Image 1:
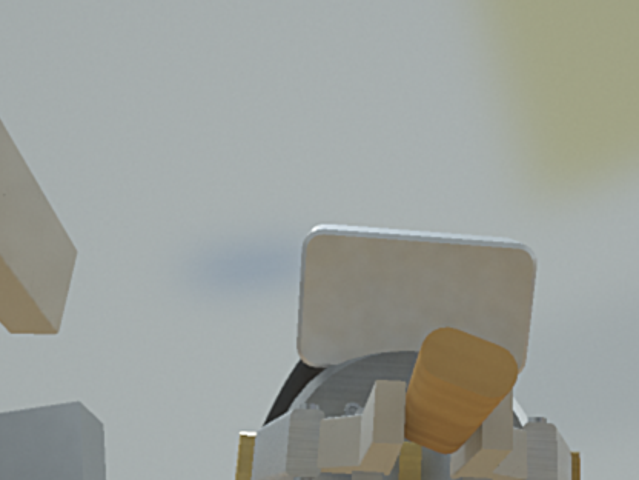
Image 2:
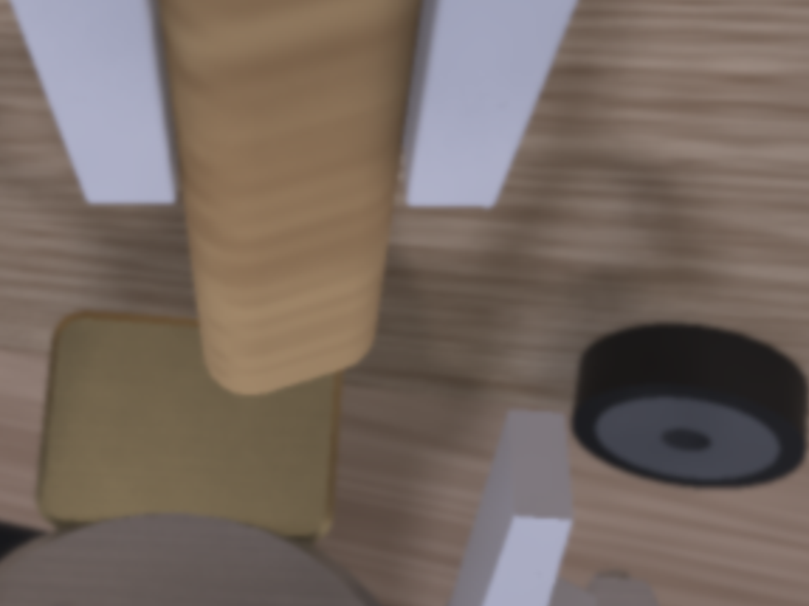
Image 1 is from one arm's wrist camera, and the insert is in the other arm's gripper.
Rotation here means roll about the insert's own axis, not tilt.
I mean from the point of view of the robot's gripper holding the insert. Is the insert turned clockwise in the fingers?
no
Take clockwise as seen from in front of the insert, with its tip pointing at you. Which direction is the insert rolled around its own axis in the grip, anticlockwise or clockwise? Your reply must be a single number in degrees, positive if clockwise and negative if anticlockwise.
19
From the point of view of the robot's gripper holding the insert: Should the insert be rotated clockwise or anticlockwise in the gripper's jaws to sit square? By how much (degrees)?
19 degrees clockwise
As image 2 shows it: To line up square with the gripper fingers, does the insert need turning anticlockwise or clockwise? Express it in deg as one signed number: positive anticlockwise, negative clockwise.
-19
